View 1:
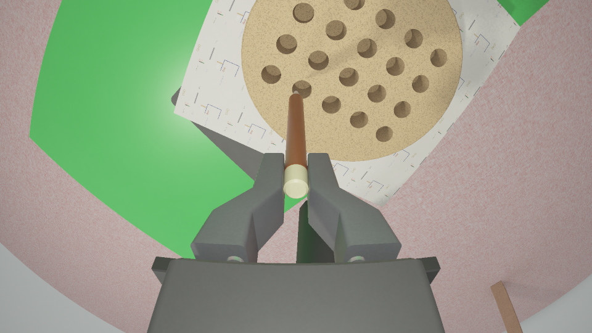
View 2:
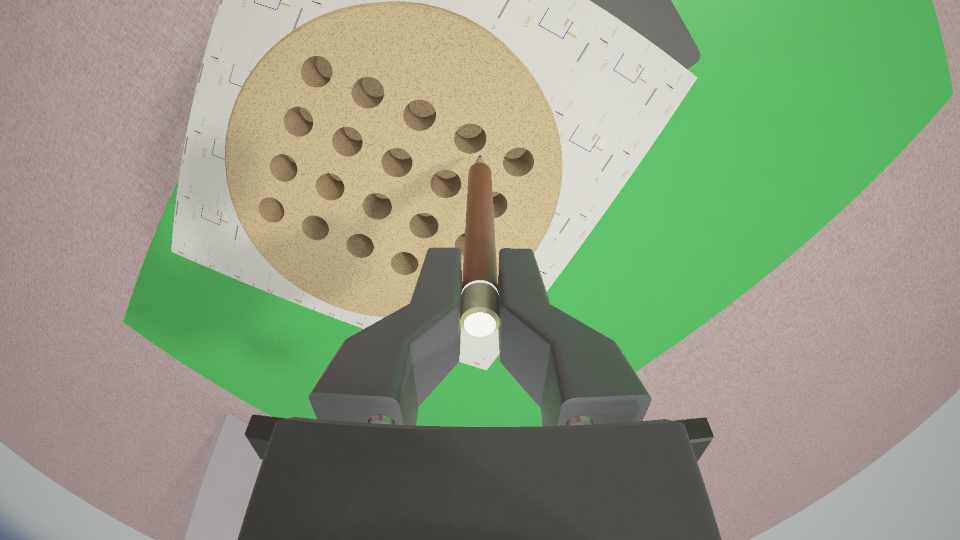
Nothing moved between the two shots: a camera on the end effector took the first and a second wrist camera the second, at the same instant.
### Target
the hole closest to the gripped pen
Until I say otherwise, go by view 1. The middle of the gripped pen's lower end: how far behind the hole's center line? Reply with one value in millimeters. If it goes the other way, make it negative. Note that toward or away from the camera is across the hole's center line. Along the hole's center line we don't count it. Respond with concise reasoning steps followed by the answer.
View 1: leading end at [295, 90], hole at [301, 89]
View 2: leading end at [479, 156], hole at [470, 138]
Let g be the gap along the axis, d the offset away from view 1's camera, and s the offset to the right in view 1
s ≈ -4.9 mm
In view 1 it looks 0.8 mm out along the axis: 0.32 g + 0.95 d + 0.03 s = 0.8
In view 2 it looks 9.3 mm out along the axis: 0.31 g - 0.93 d - 0.18 s = 9.3
Solving: g = 15.0 mm, d = -4.1 mm
=> -4.1
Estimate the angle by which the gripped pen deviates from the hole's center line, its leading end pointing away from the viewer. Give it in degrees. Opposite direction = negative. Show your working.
If it were straight, the gripped pen would be seen about 19° from end-on
It's seen about 19° from end-on
Its back end leans 19 - 19 = 0°
=> 0
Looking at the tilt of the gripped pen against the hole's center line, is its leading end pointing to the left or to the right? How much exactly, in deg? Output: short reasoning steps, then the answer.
Leading end at [295, 90]
50 mm back along its center line: [295, 114]
If it were straight, that would be at [292, 114]
The difference has a component of 3.6 px to the right
At about 1.54 px/mm, that's 3.6 / 1.54 = 2.3 mm
Its back end leans asin(2.3 / 50) = 3° that way, so its leading end points to the left
=> 3 deg left
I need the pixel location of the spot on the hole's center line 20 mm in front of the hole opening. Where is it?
[301, 97]
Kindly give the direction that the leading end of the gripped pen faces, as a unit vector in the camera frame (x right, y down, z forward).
[0.00, -0.57, 0.82]
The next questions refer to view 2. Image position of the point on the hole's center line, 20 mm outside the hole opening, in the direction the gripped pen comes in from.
[471, 151]
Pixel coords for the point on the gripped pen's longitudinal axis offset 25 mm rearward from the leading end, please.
[479, 174]
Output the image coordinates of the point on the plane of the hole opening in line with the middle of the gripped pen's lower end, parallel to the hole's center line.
[478, 146]
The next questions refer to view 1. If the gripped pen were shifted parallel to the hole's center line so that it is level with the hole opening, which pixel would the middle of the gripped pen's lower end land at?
[296, 84]
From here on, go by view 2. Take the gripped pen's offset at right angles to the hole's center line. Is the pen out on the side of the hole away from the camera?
Yes
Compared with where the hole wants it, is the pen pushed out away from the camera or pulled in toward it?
Pushed out
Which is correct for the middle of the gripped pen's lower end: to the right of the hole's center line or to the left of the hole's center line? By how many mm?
3.9 mm right
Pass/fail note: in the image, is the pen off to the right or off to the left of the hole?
Off to the right
